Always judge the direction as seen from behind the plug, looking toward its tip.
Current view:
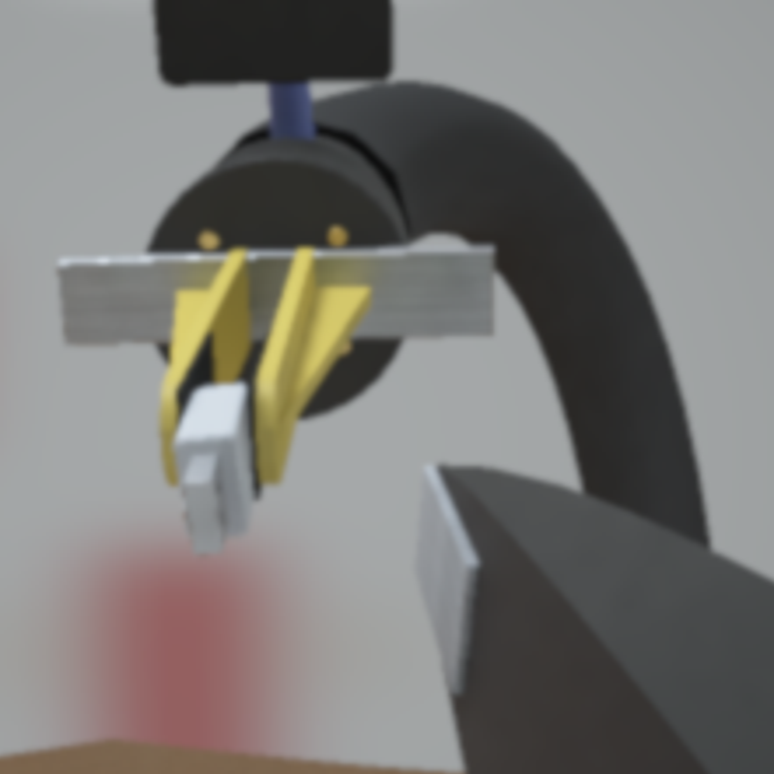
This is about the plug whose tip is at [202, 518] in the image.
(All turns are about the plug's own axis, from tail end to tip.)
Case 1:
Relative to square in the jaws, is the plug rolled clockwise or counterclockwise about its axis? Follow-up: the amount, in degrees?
Clockwise, 4°
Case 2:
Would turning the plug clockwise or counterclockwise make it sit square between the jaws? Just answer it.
Counterclockwise
